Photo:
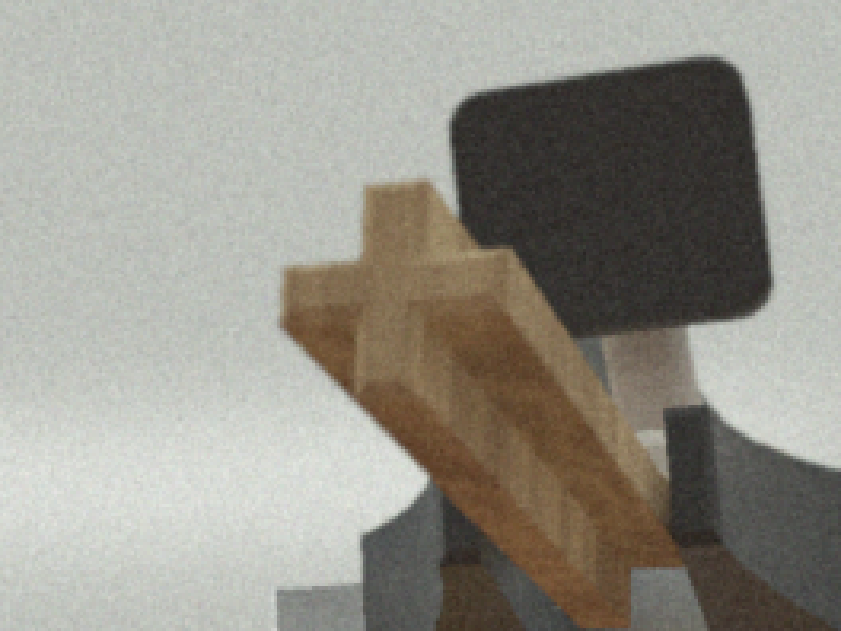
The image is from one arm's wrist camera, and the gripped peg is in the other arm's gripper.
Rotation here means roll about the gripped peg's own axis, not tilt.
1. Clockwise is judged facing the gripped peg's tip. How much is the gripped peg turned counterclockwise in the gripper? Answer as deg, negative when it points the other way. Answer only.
-5
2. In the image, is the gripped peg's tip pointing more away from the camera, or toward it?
Toward
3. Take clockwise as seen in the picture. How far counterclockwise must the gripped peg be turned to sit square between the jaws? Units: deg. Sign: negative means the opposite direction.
5
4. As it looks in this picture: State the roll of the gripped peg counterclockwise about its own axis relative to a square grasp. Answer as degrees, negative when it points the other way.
-5
